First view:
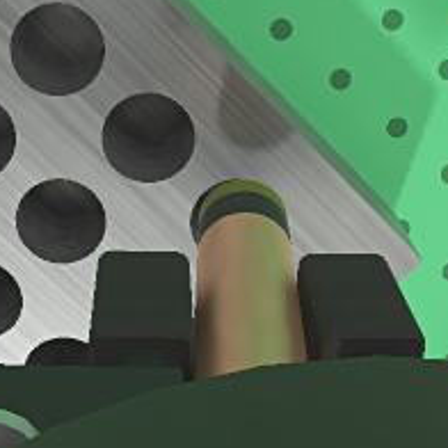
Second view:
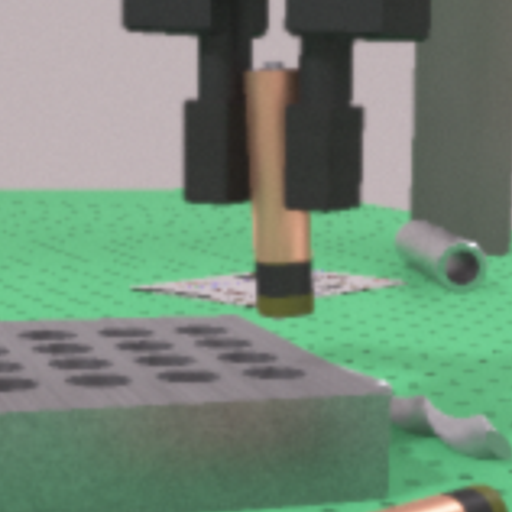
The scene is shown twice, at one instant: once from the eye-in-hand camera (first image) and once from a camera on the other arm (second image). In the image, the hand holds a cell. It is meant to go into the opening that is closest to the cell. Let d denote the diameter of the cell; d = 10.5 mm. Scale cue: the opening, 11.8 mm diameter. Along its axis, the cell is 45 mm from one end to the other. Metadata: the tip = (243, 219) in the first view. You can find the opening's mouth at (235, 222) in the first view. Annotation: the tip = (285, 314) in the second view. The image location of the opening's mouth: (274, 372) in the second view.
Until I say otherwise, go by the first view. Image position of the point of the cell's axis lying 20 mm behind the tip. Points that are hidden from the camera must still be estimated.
(246, 297)
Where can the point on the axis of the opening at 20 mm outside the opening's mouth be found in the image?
(248, 287)
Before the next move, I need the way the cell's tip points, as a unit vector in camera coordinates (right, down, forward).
[0.02, -0.33, 0.94]
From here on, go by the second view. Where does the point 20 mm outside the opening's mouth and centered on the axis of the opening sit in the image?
(276, 263)
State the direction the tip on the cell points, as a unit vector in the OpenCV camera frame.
[0.03, 0.98, 0.21]
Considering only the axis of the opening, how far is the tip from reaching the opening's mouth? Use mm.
10.2 mm
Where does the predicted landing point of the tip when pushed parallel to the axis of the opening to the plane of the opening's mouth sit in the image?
(284, 369)
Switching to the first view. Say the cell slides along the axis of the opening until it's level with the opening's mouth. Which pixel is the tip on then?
(236, 190)
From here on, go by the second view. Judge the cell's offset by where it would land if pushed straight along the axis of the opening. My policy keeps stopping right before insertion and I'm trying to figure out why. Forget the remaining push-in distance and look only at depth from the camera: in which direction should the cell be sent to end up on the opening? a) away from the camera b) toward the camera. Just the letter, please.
b
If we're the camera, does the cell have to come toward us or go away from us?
toward us
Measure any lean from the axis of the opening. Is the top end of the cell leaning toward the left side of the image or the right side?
Left side
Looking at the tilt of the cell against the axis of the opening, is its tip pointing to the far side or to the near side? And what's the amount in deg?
0.8 degrees to the far side
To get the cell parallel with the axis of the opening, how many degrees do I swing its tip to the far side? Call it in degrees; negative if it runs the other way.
-0.8
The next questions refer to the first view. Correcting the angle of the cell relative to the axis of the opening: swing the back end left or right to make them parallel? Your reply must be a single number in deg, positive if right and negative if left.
3.7
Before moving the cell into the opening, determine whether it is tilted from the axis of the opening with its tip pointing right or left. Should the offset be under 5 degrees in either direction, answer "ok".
ok
